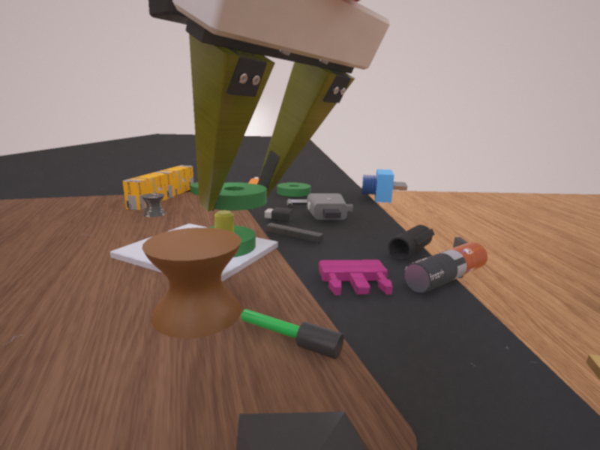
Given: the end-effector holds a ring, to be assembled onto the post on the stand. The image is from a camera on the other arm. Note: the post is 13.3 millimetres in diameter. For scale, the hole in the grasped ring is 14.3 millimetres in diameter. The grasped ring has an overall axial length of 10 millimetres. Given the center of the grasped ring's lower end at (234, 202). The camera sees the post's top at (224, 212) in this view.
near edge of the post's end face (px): (223, 213)
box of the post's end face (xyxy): [217, 210, 230, 213]
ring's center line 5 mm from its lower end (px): (234, 195)
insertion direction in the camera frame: [-0.02, 0.96, 0.29]
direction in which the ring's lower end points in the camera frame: [-0.02, 0.96, 0.29]
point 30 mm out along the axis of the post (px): (222, 169)
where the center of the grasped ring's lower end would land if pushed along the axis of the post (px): (235, 213)
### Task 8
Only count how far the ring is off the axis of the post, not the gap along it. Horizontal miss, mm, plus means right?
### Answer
7.6 mm
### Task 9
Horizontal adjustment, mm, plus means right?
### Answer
-7.6 mm
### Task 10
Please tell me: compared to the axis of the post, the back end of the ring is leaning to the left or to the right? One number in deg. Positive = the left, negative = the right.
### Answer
0.0
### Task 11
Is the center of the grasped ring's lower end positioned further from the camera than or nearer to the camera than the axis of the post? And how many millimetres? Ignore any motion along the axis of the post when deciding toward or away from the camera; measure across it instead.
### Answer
Can't tell exactly from this view: somewhere between 14.0 mm nearer and 2.0 mm nearer. A closer look or another angle would help.
